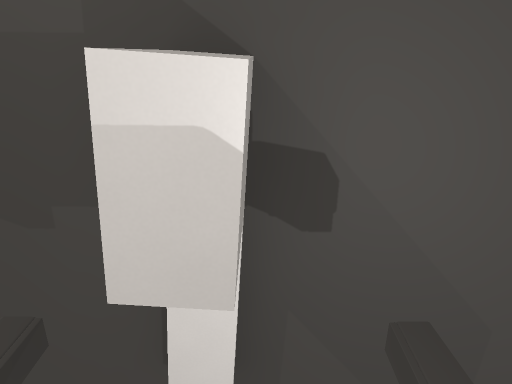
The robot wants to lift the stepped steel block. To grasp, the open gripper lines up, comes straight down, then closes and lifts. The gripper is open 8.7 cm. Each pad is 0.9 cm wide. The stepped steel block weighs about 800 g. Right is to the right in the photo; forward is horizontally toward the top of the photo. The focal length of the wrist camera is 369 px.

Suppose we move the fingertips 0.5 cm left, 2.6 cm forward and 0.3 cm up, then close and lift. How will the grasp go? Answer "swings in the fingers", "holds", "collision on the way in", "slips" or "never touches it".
holds

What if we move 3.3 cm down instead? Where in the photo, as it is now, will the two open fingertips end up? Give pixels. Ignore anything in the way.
[98, 262] and [354, 265]

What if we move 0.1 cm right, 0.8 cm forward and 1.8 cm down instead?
[77, 265] and [373, 269]
